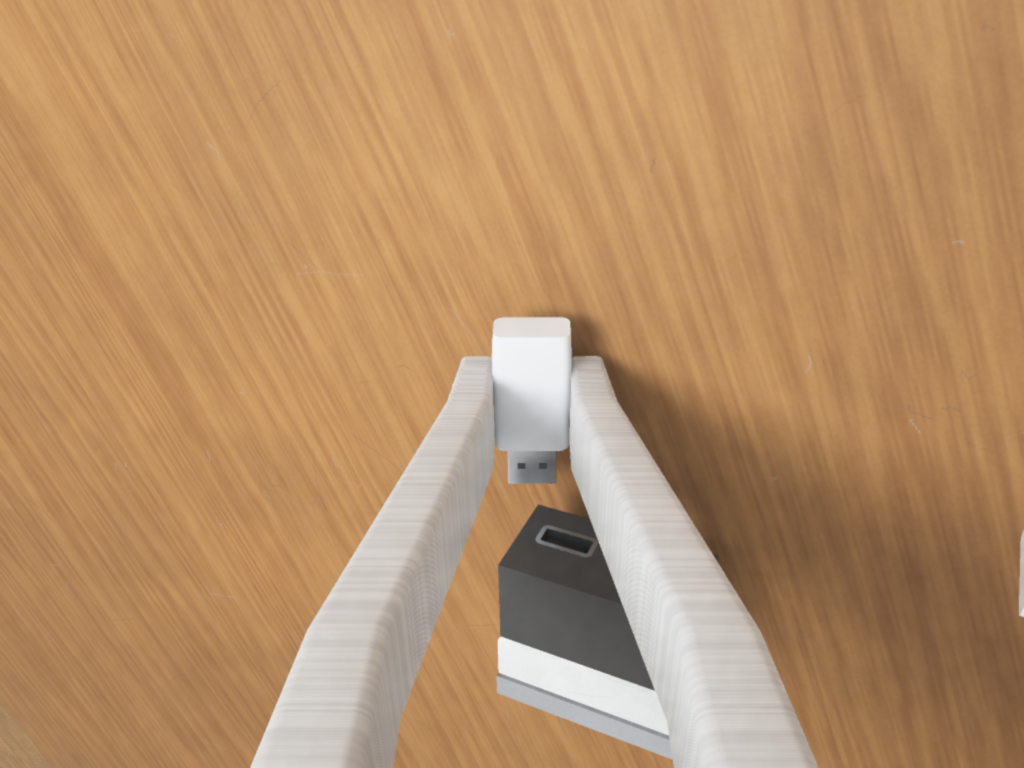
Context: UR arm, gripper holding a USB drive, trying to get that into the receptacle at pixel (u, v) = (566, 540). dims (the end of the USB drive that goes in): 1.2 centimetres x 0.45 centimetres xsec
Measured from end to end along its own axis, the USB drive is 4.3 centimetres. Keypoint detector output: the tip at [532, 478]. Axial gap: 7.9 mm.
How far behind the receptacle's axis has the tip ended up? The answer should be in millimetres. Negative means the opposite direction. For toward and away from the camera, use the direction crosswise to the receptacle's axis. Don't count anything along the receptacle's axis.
13.9

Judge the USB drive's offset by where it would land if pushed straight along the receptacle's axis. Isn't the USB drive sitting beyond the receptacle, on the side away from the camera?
Yes

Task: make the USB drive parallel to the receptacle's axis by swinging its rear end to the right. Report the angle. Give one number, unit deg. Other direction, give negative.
0

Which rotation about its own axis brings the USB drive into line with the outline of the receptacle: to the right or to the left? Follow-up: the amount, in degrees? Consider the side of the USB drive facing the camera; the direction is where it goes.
24 degrees left

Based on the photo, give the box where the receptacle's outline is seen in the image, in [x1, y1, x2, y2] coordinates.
[539, 528, 593, 554]

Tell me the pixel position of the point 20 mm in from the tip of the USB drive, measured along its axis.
[532, 412]

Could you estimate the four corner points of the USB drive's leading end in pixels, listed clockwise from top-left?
[508, 473], [555, 473], [556, 484], [508, 484]

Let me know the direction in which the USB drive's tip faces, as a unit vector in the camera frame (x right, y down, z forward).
[0.02, 0.85, 0.53]

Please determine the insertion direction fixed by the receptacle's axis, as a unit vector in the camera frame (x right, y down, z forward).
[0.02, 0.85, 0.53]

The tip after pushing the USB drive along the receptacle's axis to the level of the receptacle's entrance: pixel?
[532, 502]
